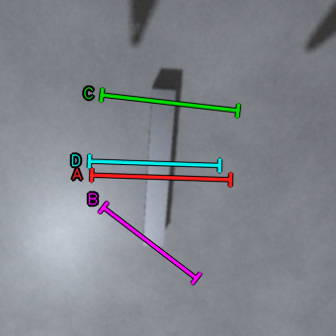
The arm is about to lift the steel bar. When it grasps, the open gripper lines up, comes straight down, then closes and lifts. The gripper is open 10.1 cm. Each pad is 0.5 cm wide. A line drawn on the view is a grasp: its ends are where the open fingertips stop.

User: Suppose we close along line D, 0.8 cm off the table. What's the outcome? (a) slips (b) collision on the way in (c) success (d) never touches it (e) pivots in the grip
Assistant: c
